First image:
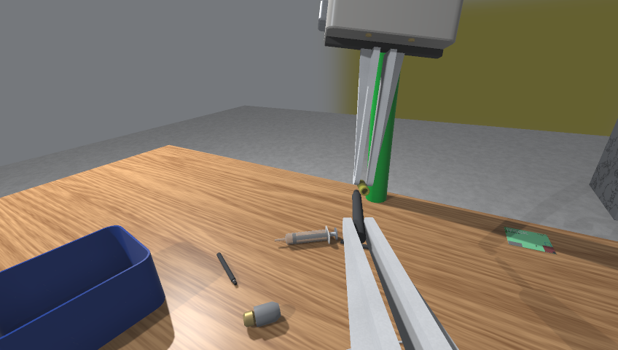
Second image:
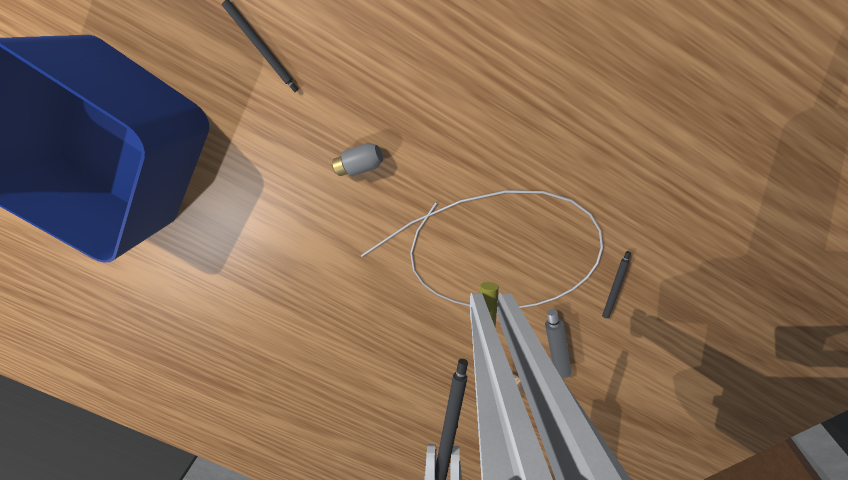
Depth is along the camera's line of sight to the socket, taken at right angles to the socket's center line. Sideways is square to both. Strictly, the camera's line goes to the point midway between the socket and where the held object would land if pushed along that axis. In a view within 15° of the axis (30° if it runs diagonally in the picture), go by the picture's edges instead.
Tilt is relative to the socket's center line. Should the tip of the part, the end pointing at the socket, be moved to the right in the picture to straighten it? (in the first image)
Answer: No
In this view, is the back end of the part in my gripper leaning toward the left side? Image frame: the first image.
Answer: Yes
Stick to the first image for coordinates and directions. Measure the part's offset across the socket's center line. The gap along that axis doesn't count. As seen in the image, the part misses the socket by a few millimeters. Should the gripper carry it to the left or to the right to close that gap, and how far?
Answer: To the right, 7 mm
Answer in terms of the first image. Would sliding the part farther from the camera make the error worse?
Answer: No
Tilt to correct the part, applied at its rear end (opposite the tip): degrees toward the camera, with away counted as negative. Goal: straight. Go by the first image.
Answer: -3°
